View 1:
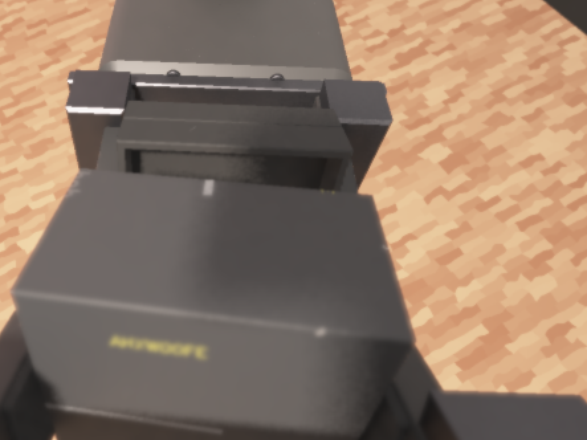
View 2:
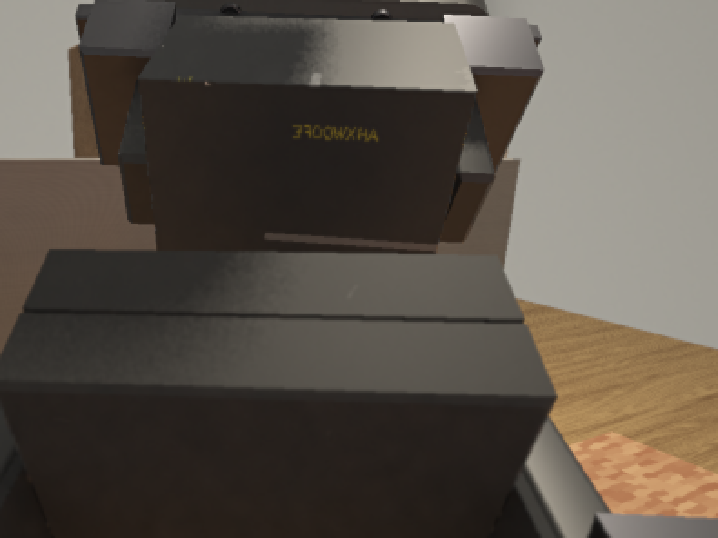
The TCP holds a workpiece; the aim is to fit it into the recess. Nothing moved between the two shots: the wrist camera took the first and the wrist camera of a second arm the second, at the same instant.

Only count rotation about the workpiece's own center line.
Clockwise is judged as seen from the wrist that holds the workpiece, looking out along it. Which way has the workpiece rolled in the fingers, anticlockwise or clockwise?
clockwise

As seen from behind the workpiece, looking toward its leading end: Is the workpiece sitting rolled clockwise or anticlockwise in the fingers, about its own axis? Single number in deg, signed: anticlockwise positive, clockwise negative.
-3

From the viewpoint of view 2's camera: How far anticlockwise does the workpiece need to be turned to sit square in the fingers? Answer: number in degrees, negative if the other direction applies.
-3
